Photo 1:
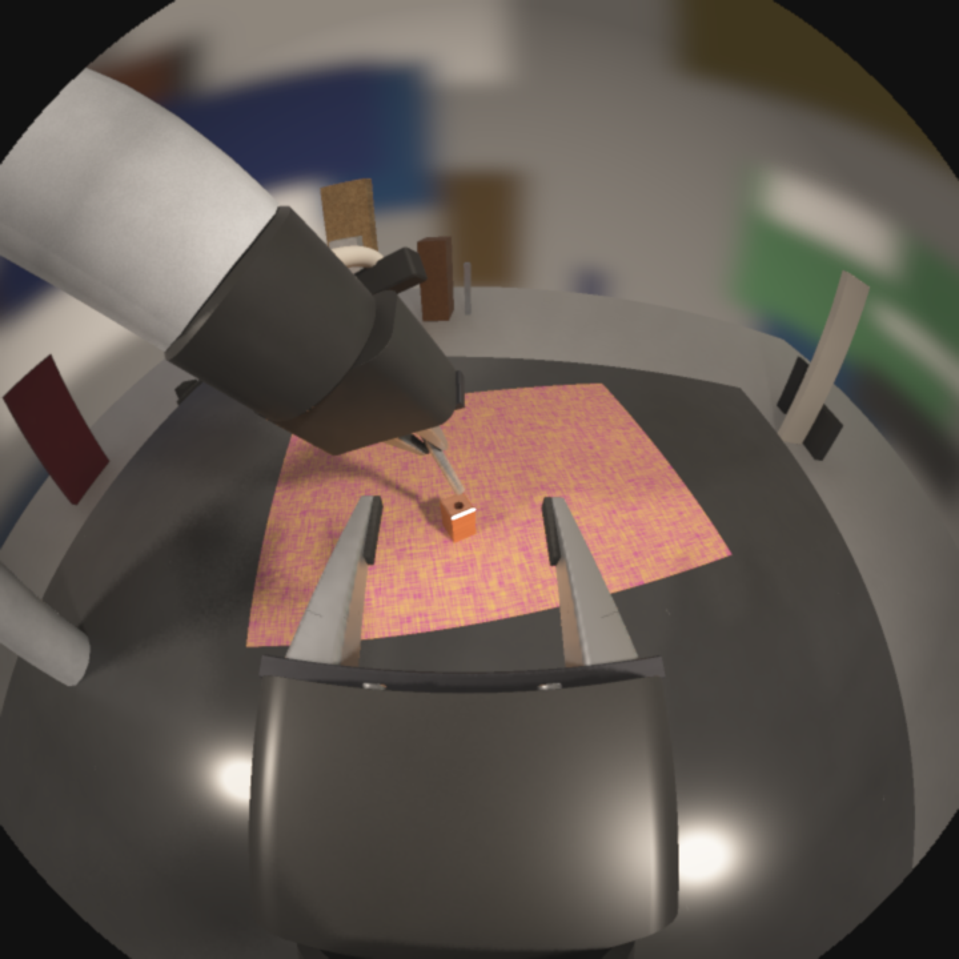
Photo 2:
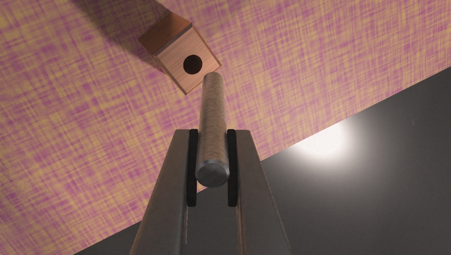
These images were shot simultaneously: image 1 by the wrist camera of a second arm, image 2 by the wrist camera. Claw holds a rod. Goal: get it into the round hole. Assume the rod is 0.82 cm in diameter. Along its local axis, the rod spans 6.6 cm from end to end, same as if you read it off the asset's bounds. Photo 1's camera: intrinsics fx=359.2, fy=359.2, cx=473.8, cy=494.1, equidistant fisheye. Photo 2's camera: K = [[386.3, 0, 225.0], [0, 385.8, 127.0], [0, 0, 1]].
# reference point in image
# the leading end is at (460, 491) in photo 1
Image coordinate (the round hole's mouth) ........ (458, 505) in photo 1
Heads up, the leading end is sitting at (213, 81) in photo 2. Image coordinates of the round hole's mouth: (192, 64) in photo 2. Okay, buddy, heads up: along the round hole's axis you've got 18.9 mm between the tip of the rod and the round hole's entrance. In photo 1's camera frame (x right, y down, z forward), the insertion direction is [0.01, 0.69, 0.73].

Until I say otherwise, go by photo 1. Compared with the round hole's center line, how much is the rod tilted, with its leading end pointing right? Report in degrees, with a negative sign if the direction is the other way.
21
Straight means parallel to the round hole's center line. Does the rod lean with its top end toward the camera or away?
away
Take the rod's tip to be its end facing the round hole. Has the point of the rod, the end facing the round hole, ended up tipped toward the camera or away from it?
Toward the camera
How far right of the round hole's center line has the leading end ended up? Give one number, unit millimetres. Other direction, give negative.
1.7
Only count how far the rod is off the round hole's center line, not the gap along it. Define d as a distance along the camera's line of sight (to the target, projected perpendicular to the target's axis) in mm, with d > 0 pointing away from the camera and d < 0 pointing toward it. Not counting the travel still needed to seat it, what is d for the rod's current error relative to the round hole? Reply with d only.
-2.2
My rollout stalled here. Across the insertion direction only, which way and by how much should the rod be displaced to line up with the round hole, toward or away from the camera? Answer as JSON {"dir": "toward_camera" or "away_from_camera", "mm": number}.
{"dir": "away_from_camera", "mm": 2.2}
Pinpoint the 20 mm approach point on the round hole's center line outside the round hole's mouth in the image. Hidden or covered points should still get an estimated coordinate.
(457, 488)
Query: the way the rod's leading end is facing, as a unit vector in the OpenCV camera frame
[0.37, 0.65, 0.67]
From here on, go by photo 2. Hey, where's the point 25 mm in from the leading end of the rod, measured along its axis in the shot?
(212, 106)
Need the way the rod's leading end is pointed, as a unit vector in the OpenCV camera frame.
[-0.03, -0.45, 0.89]
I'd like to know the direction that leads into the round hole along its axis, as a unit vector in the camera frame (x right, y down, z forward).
[-0.38, -0.39, 0.84]
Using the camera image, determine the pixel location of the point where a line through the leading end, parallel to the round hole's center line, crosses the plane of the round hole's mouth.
(197, 68)
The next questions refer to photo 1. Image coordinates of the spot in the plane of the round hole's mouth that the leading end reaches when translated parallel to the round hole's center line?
(460, 507)
